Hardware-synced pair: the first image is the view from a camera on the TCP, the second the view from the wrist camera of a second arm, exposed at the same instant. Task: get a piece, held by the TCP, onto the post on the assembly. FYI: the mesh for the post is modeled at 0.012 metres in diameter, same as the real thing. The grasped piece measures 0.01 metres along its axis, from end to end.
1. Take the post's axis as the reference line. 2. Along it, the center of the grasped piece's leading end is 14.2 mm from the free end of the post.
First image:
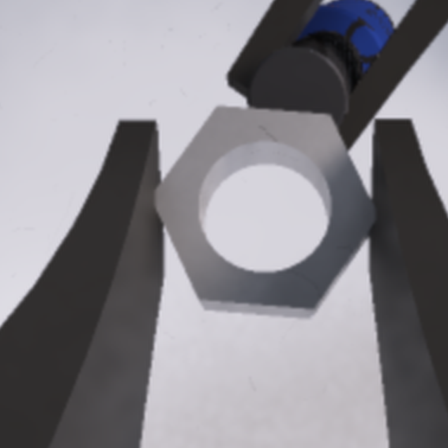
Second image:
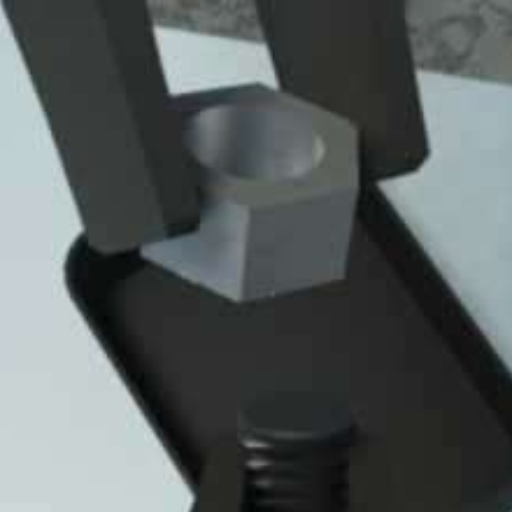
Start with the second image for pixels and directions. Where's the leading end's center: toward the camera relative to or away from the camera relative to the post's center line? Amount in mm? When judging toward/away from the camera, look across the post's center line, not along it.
Away, 10.9 mm
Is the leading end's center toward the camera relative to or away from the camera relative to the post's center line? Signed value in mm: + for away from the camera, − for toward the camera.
10.9
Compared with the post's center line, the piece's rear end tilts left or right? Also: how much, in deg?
Right, 6.4°
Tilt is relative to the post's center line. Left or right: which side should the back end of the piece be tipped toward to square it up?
Left
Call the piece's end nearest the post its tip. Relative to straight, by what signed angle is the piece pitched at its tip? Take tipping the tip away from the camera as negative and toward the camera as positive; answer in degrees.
-21.4°
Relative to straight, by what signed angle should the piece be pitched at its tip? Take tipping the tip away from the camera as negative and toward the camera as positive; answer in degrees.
+21.4°
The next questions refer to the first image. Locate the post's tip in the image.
(296, 99)
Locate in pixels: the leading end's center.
(266, 224)
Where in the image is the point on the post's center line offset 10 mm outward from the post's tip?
(287, 108)
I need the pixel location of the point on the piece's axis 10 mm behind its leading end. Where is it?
(264, 206)
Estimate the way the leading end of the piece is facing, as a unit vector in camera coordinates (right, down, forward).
[0.00, 0.16, 0.99]
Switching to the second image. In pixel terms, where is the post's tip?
(297, 411)
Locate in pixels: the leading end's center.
(245, 235)
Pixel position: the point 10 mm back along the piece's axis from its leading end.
(253, 143)
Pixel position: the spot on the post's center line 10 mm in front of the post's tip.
(296, 309)
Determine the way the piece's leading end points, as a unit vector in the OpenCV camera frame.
[-0.14, 0.65, 0.74]
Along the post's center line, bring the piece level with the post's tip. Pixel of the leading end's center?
(249, 374)
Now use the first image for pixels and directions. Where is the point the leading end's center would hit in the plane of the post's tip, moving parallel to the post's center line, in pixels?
(280, 199)
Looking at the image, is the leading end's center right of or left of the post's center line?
Left
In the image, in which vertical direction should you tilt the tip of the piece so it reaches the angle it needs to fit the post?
Up
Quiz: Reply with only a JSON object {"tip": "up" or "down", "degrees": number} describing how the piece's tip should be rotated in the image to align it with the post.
{"tip": "up", "degrees": 21.4}
